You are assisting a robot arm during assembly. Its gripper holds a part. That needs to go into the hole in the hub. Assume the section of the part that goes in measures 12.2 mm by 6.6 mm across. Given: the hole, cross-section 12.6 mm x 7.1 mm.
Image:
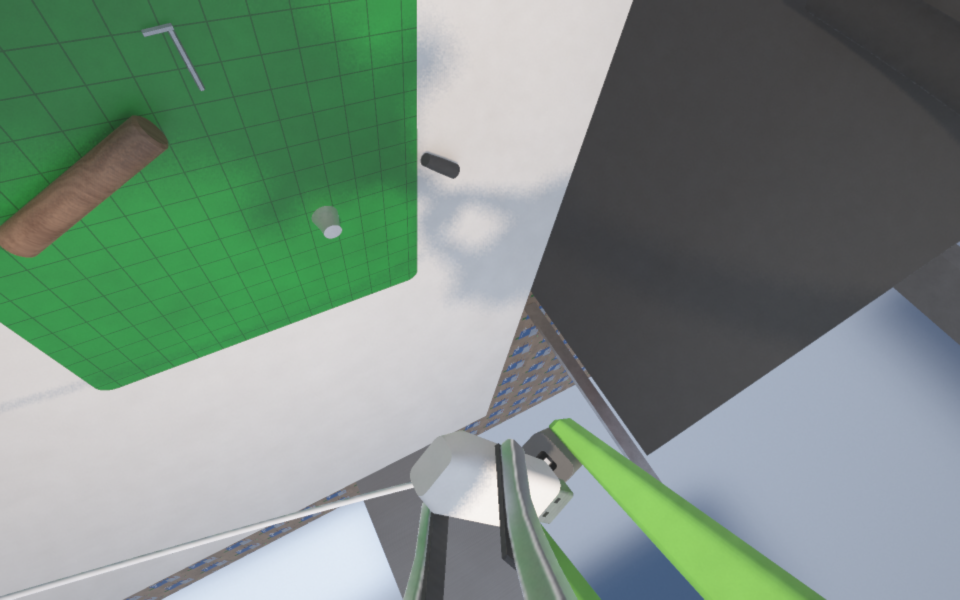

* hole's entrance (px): (537, 470)
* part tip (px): (555, 501)
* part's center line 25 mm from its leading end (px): (503, 486)
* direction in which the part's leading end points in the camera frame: [0.66, 0.42, 0.62]
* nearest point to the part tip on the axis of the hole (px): (527, 478)
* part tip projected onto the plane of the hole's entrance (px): (564, 492)

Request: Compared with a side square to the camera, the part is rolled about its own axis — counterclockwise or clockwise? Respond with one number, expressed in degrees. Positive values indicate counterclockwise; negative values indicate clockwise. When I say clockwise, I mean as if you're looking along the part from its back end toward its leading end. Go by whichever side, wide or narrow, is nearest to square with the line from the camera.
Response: -34.2

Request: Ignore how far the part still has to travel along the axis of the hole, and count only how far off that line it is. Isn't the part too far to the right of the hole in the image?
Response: Yes

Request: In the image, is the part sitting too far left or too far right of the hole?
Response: Right

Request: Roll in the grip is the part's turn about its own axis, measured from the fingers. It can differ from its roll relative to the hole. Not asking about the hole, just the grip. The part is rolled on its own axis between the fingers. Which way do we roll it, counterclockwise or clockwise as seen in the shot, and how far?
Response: Clockwise, 12.7°

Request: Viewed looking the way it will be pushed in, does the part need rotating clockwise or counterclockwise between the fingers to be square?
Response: clockwise

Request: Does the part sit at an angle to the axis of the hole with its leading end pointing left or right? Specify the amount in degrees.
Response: right, 19.5°

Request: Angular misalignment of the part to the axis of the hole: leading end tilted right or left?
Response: right

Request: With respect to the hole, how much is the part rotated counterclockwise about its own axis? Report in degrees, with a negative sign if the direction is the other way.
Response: 4.3

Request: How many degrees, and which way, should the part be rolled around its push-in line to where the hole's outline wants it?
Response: 4.3° clockwise.

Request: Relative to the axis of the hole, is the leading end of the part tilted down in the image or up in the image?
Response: down

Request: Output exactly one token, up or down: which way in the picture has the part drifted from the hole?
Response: down

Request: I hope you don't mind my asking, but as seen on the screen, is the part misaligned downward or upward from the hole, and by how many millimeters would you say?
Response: Downward, 6.0 mm
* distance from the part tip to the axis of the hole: 10.5 mm
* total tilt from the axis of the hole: 28.4°
